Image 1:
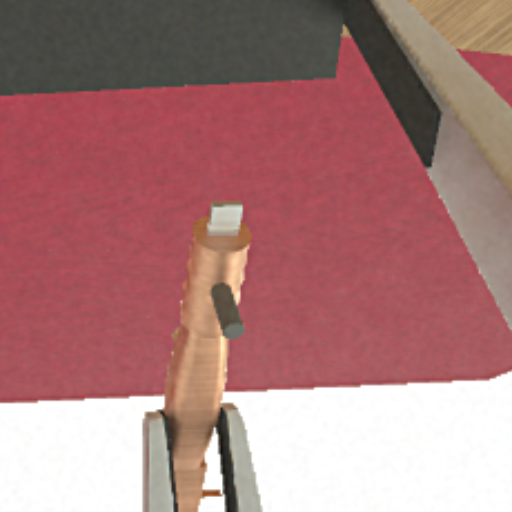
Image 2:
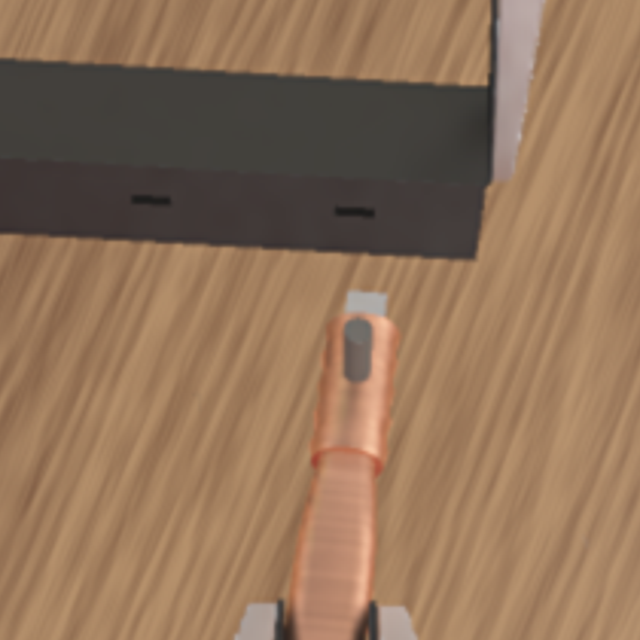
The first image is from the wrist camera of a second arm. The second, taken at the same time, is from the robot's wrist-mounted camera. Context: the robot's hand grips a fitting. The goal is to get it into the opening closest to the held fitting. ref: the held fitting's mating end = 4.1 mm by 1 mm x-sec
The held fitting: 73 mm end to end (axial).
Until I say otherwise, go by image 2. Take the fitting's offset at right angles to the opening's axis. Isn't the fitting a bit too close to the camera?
Yes

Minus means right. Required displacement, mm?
2.0 mm

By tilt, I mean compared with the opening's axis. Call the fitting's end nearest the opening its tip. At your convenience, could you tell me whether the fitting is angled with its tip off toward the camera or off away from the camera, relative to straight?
Toward

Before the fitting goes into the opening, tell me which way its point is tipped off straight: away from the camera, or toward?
Toward

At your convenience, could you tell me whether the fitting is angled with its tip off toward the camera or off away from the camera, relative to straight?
Toward

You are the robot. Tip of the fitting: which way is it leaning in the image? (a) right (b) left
a

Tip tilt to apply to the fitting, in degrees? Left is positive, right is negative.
+3°

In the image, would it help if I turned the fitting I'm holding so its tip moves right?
No
